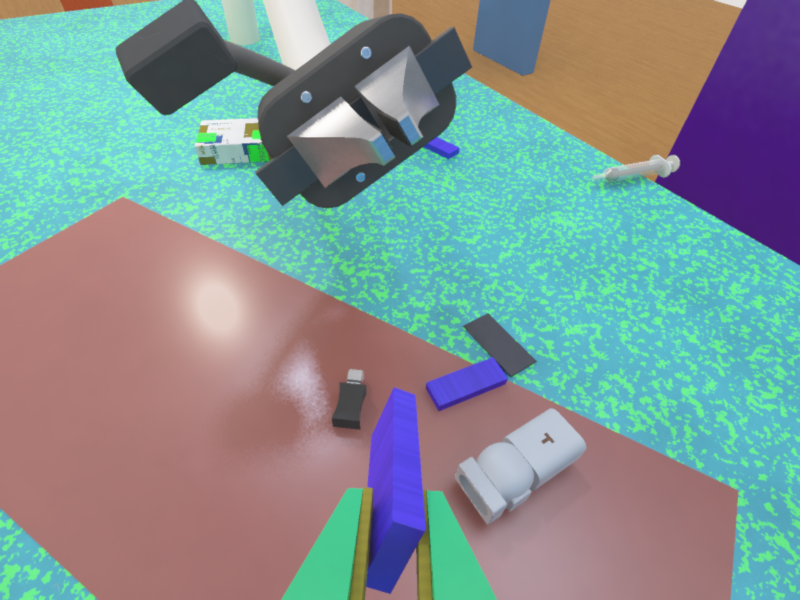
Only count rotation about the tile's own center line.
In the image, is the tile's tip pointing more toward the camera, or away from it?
Away

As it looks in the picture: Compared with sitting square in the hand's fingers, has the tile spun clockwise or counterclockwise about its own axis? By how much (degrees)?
Clockwise, 20 degrees
